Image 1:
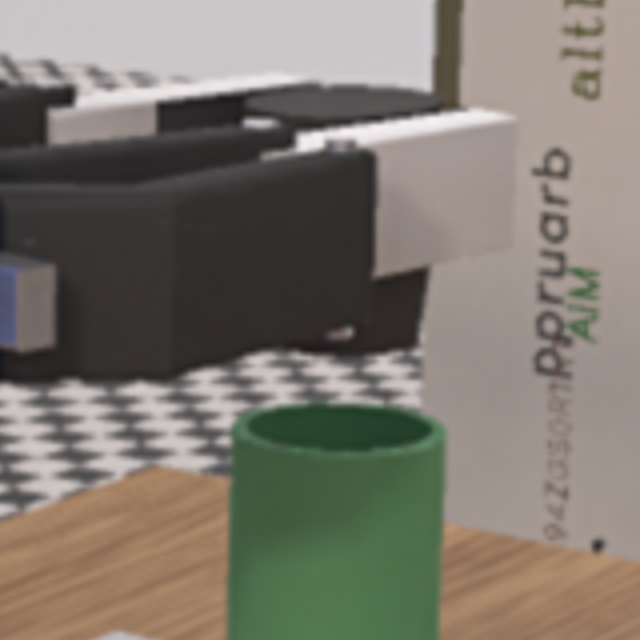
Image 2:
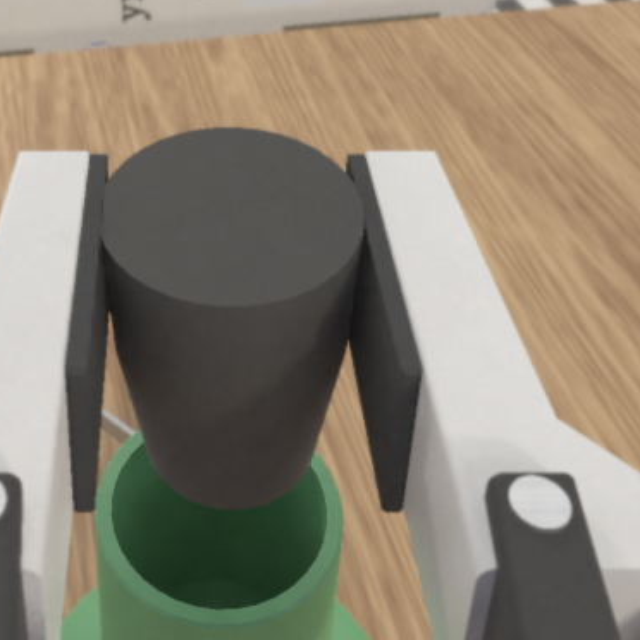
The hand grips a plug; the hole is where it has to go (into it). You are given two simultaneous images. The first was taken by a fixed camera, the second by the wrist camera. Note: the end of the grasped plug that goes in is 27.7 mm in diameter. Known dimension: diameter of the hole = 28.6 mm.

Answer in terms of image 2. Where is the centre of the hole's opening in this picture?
(218, 504)

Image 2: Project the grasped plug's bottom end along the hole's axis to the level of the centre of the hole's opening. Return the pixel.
(227, 503)

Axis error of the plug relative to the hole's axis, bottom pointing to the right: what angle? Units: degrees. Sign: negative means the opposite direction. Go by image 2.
1.3

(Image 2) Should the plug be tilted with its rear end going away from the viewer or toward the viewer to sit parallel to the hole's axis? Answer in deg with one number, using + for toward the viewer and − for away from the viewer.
-2.2

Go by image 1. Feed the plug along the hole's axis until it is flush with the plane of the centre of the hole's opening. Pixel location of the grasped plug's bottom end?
(345, 428)

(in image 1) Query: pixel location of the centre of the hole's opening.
(339, 427)

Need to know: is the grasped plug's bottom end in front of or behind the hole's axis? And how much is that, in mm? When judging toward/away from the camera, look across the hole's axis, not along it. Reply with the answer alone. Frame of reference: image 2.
0 mm

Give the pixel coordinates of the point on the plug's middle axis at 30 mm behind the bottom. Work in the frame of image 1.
(345, 146)

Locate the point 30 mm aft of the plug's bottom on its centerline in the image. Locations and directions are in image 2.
(229, 254)

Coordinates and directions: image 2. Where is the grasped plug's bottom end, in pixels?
(229, 431)

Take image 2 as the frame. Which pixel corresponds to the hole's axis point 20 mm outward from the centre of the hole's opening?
(221, 396)

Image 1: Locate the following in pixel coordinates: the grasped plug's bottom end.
(348, 341)

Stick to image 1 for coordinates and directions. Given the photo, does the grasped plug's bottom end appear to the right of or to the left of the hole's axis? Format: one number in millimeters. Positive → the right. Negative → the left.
1
